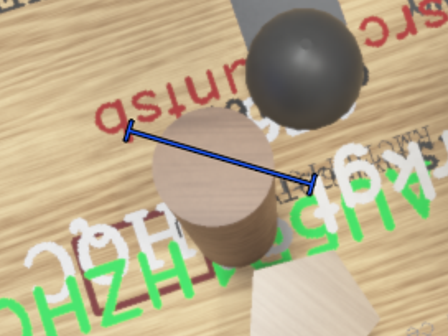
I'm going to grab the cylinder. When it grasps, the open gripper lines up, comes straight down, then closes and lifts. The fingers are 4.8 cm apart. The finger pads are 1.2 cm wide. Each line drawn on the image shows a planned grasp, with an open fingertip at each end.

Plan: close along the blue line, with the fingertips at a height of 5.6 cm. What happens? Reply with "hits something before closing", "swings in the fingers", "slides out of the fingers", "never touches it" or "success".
success
